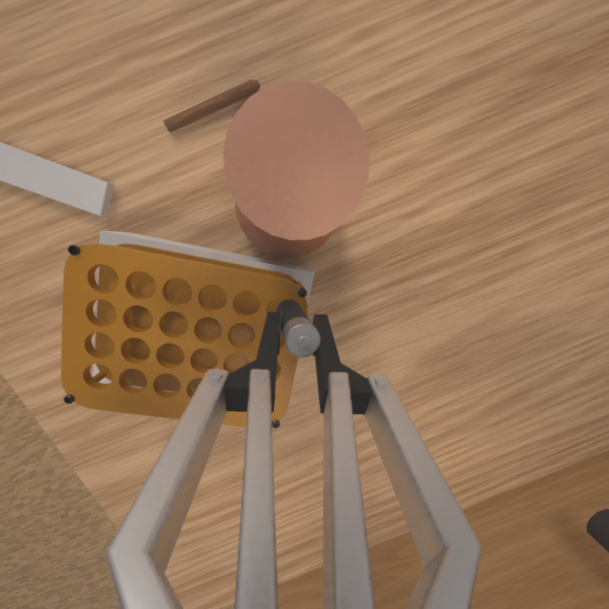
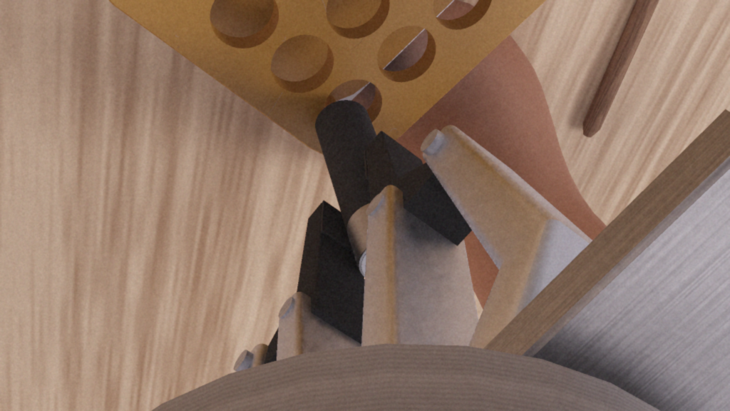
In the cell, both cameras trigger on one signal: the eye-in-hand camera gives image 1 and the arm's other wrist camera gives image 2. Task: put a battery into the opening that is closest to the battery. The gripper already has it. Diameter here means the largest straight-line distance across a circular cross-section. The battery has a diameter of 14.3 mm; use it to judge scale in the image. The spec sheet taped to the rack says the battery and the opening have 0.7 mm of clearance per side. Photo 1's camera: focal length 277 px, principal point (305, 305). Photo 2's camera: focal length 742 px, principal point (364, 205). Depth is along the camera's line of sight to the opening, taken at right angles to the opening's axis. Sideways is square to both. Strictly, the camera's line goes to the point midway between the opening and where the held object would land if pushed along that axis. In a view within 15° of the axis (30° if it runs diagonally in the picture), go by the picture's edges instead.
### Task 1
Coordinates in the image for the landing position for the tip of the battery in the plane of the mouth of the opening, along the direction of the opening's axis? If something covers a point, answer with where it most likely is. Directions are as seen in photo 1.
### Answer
(288, 310)
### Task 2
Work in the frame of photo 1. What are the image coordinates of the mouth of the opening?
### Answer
(279, 310)
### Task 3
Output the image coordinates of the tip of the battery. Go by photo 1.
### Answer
(288, 311)
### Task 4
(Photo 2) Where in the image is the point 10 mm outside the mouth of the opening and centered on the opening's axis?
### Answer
(364, 126)
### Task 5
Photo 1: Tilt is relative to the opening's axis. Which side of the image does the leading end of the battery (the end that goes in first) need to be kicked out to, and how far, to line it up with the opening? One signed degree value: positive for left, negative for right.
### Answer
-5°
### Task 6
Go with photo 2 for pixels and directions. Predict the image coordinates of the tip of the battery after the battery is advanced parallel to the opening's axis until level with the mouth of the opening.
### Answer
(341, 120)
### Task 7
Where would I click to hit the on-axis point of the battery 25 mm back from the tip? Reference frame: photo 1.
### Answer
(294, 323)
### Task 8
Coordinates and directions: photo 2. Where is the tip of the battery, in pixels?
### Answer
(341, 121)
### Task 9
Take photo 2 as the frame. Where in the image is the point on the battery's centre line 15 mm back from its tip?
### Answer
(354, 157)
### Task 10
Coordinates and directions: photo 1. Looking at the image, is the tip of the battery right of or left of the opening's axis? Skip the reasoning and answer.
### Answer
Right
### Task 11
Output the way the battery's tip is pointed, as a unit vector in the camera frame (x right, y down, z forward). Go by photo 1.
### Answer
[-0.18, -0.23, 0.96]
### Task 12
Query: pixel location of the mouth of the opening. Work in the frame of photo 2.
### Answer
(353, 106)
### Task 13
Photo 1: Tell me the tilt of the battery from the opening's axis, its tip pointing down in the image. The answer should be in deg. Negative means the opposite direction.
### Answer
0
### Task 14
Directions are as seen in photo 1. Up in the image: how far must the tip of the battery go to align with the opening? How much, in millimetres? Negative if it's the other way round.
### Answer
+0.5
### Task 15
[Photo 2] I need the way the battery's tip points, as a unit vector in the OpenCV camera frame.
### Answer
[-0.23, -0.67, 0.71]
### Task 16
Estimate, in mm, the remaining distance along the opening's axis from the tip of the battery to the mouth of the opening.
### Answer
0.7 mm
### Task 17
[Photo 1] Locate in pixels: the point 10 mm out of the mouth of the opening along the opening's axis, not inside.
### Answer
(279, 314)
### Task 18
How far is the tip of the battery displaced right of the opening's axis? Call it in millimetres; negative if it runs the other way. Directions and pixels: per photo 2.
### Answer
-4.5
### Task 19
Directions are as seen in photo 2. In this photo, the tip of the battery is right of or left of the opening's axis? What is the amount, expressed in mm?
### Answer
4.5 mm left
